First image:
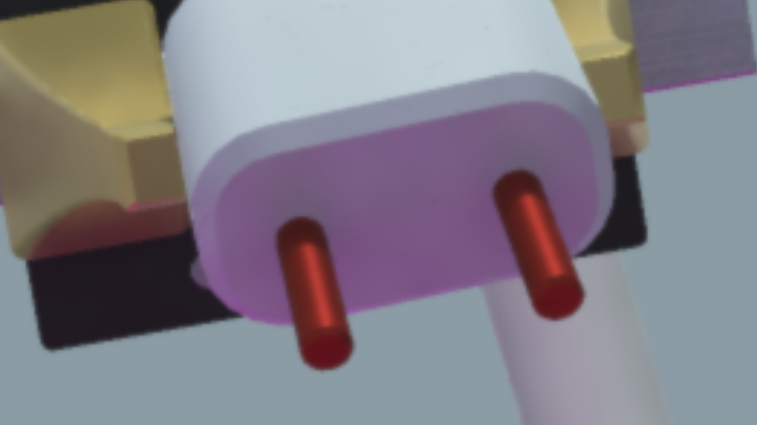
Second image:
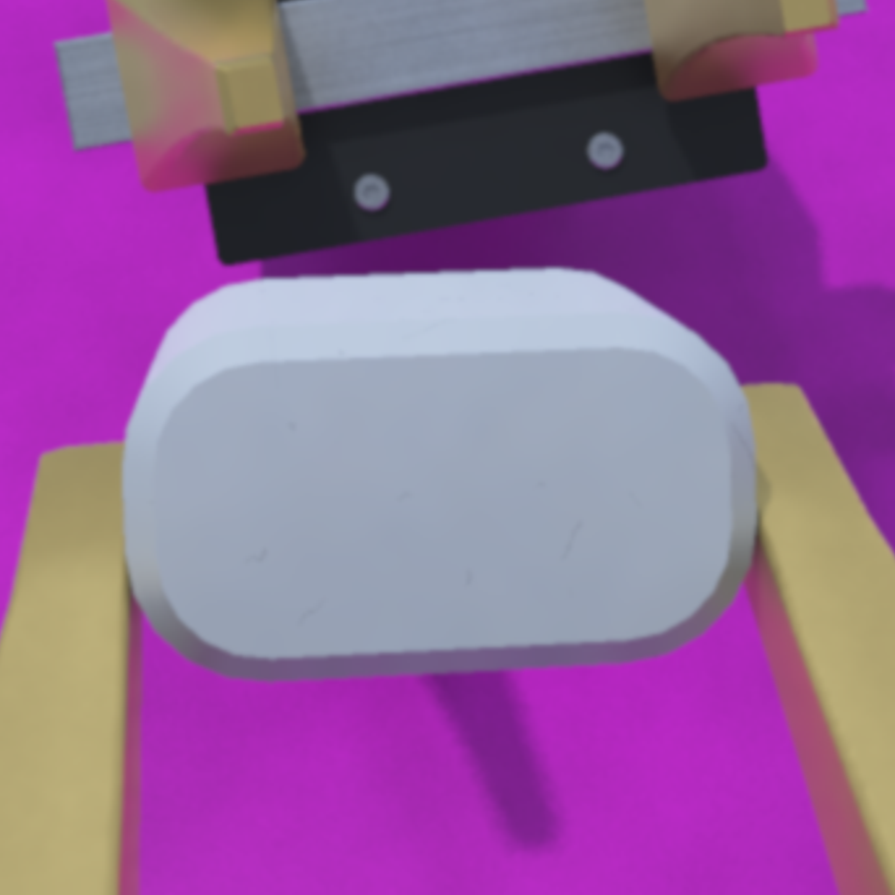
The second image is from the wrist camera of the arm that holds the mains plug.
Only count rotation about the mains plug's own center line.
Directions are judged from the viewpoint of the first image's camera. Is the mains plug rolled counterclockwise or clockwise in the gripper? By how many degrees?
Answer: counterclockwise, 3°
